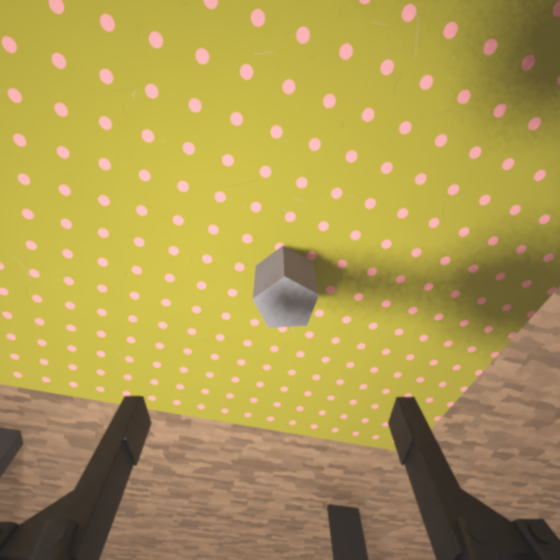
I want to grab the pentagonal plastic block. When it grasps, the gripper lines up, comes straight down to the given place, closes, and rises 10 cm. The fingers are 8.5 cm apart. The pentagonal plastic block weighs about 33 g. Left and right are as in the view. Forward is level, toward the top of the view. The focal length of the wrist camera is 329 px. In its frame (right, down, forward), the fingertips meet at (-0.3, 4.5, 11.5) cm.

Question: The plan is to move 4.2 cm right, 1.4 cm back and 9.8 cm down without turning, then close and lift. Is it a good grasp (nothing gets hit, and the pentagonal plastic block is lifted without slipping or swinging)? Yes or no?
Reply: No
